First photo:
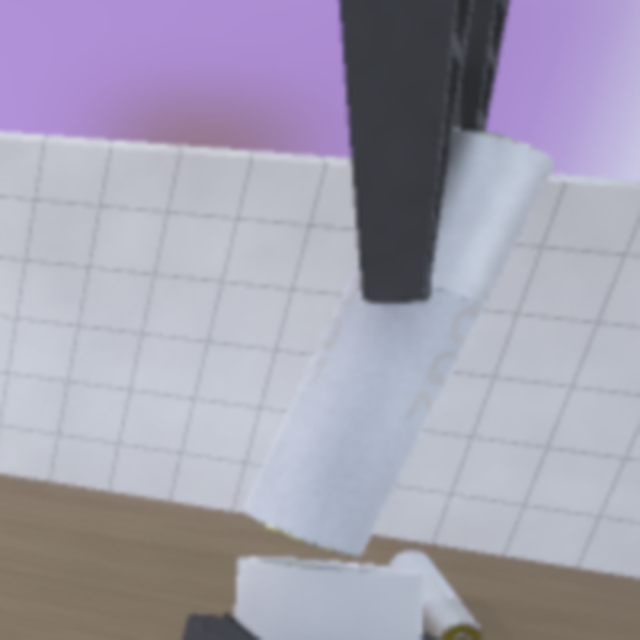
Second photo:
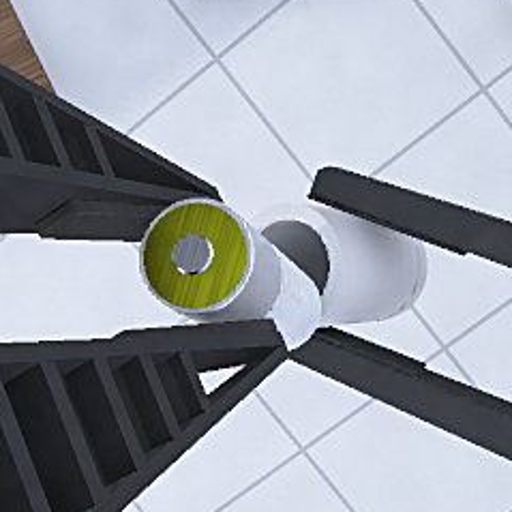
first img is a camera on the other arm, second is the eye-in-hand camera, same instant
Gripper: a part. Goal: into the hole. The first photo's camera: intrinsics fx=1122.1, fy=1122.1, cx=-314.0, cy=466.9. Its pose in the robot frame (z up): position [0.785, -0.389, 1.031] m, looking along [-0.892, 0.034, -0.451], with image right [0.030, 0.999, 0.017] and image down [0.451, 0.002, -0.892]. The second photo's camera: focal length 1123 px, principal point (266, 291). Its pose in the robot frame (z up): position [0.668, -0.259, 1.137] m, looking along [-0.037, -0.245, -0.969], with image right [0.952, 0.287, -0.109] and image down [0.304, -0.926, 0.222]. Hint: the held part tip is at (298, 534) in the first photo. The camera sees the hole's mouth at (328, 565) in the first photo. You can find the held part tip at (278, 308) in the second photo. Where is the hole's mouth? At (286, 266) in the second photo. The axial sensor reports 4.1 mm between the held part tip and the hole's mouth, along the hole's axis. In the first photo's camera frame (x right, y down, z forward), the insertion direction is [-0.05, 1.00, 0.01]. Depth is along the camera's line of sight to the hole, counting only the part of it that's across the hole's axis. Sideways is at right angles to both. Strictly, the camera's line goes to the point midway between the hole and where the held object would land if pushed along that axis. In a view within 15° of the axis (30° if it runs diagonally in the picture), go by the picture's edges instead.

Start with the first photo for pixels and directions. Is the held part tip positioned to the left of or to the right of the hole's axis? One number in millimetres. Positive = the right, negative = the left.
-3.5
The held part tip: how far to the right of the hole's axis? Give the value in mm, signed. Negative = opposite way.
-3.5
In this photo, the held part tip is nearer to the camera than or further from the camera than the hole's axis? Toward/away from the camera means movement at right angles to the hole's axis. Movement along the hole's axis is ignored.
Nearer
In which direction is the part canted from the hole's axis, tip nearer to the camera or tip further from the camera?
Further
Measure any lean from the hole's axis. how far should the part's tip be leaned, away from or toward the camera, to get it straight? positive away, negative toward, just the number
-3°
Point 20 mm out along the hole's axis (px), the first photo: (337, 412)
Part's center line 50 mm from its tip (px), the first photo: (486, 147)
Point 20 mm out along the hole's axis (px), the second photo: (221, 266)
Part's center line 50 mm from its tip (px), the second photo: (194, 255)
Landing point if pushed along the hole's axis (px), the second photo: (290, 307)
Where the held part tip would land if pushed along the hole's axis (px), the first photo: (297, 566)
